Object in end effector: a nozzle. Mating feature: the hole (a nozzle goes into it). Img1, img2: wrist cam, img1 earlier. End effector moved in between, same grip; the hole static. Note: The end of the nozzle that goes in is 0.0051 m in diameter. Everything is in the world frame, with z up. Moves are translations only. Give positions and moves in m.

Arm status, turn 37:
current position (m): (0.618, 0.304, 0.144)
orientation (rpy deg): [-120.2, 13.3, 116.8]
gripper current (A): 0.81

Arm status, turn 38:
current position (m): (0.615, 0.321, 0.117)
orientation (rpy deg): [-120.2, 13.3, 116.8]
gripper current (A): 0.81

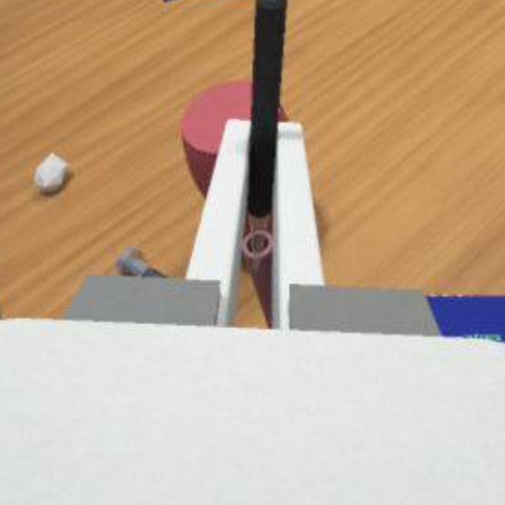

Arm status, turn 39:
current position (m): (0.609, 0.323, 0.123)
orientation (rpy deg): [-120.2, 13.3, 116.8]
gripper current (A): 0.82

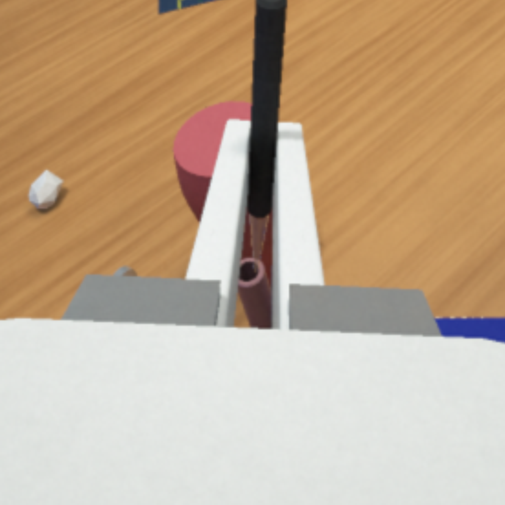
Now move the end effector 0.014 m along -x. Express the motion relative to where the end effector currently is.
(-0.014, 0.000, 0.000)
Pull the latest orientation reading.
[-120.2, 13.3, 116.8]
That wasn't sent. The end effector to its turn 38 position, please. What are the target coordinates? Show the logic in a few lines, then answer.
Now at (0.609, 0.323, 0.123)
Move by (0.006, -0.002, -0.006)
x: 0.609 + 0.006 = 0.615
y: 0.323 - 0.002 = 0.321
z: 0.123 - 0.006 = 0.117
So: (0.615, 0.321, 0.117)
